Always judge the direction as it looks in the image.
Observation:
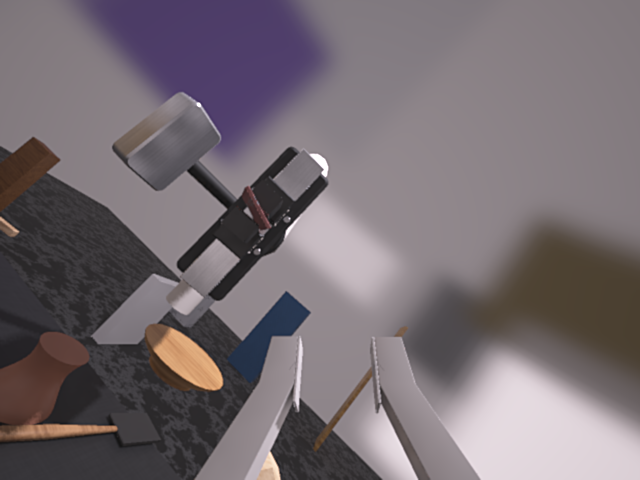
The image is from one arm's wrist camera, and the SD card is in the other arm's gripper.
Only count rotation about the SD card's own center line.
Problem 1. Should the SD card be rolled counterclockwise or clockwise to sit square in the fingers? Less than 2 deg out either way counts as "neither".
counterclockwise
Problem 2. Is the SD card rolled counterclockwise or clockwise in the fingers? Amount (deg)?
19 deg clockwise
